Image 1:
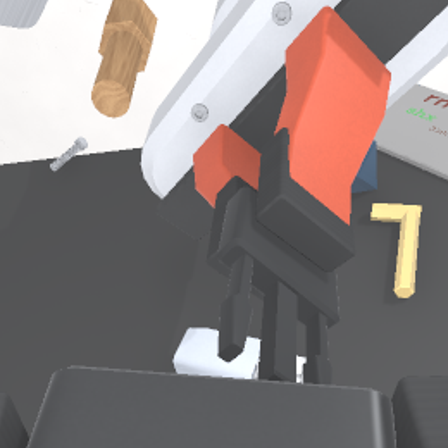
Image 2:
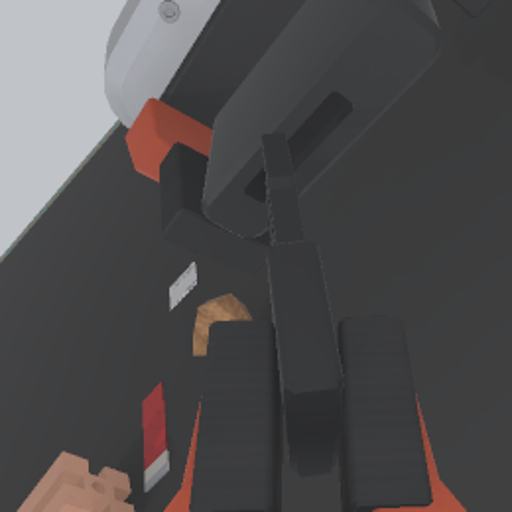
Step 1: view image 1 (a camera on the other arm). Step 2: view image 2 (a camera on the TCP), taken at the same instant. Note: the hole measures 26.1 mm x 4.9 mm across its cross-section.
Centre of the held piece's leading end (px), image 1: (276, 384)
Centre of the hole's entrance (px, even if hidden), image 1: (239, 396)
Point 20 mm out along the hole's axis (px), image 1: (248, 305)
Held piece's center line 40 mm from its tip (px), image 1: (282, 251)
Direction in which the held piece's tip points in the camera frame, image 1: [-0.09, 0.70, -0.71]
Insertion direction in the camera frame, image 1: [-0.09, 0.80, -0.59]
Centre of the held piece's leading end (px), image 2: (277, 185)
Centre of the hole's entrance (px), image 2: (295, 151)
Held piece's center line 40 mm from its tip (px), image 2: (307, 388)
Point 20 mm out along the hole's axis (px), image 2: (296, 229)
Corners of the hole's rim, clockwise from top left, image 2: (333, 89), (356, 106), (263, 204), (241, 191)
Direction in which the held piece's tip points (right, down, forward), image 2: [-0.15, -0.80, 0.58]
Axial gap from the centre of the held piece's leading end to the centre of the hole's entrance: 0.32 cm
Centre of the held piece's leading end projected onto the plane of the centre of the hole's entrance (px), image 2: (277, 174)
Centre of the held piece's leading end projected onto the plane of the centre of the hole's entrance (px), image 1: (275, 401)

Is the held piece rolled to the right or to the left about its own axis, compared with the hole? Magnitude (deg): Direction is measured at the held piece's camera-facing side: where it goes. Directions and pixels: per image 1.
Right, 39°

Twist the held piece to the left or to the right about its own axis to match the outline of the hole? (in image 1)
Left

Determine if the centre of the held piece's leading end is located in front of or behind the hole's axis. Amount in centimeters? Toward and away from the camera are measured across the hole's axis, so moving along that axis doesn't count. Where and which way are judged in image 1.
Behind, 0.04 cm

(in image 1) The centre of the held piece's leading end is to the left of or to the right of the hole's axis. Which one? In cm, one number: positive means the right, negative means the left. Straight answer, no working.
0.59

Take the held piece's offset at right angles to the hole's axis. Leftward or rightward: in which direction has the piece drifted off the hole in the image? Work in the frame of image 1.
Rightward

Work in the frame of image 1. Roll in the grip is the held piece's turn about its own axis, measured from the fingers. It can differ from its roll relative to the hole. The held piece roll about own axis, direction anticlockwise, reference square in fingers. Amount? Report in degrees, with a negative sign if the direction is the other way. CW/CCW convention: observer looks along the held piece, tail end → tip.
0

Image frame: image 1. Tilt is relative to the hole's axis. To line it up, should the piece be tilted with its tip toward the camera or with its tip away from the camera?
Tilt it 9° with its tip away from the camera.

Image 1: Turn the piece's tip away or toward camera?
away

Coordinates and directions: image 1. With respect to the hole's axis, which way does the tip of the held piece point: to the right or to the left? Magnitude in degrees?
0°

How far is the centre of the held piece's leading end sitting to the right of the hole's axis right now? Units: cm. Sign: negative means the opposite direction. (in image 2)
-0.32

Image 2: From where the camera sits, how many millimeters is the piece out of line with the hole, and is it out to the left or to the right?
3.2 mm, to the left
